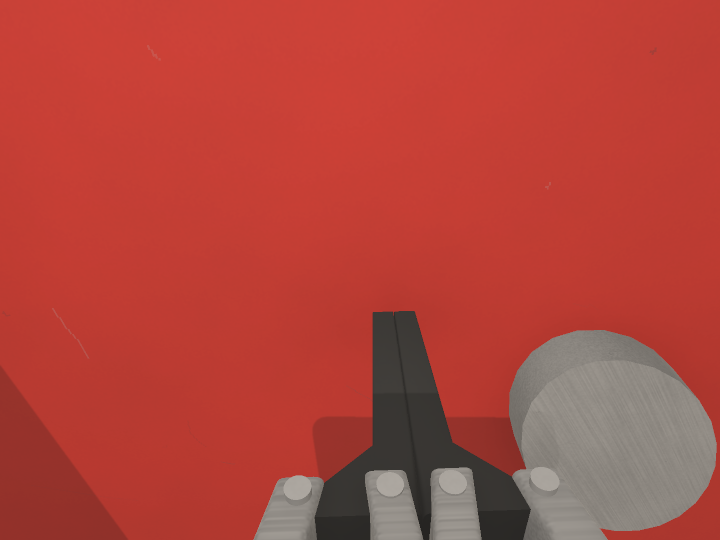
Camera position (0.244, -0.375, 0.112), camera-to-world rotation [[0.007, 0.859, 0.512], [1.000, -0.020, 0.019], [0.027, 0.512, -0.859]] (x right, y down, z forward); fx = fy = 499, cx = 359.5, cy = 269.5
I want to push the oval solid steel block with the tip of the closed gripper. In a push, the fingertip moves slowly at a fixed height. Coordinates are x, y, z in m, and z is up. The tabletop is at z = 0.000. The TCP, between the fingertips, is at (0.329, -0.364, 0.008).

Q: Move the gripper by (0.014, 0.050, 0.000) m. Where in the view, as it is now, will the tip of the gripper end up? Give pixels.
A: (569, 378)

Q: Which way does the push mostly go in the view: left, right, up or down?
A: right

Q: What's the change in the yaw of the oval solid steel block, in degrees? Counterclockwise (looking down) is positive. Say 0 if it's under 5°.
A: -9

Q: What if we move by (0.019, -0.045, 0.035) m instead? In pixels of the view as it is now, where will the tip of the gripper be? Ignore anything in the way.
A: (203, 513)

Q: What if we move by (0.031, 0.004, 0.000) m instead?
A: (402, 423)

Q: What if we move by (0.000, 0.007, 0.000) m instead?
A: (419, 342)

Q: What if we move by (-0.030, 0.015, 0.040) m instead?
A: (505, 350)

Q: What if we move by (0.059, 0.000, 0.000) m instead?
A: (388, 483)
